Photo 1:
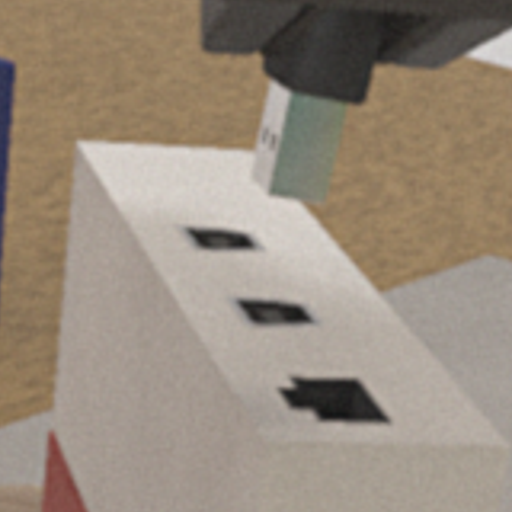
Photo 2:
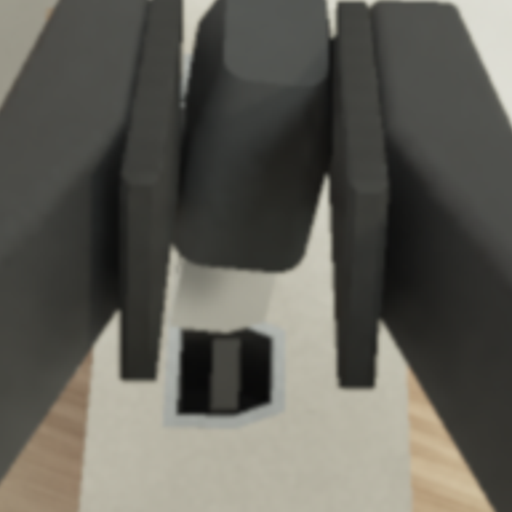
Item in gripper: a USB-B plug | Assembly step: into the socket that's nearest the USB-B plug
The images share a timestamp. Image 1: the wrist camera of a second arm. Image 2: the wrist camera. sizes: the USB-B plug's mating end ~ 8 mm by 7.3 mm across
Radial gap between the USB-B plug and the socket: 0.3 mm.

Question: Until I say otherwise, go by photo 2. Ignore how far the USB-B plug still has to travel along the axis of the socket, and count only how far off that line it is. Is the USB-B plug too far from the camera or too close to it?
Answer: Too close to the camera, by 1.3 mm.
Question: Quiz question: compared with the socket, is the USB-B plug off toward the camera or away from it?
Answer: Toward it
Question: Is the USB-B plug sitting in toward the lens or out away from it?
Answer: in
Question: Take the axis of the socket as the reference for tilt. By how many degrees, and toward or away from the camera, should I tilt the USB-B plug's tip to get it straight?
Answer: 3 degrees, away from the camera.
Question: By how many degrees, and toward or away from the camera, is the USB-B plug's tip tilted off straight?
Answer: 3 degrees, toward the camera.
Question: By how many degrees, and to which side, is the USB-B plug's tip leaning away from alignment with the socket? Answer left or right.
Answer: 7 degrees, left
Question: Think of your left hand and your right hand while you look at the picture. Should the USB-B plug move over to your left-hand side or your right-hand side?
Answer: It should move over to the right-hand side.
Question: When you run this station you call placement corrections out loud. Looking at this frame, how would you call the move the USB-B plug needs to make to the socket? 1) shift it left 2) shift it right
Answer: 2
